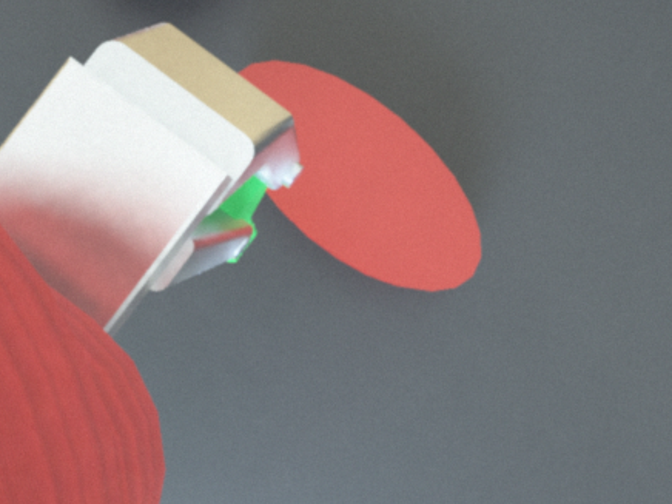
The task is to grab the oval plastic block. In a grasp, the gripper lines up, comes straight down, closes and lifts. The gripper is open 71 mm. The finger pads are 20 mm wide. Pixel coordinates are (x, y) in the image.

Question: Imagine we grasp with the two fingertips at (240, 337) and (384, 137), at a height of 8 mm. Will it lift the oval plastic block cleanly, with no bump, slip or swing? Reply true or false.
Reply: false
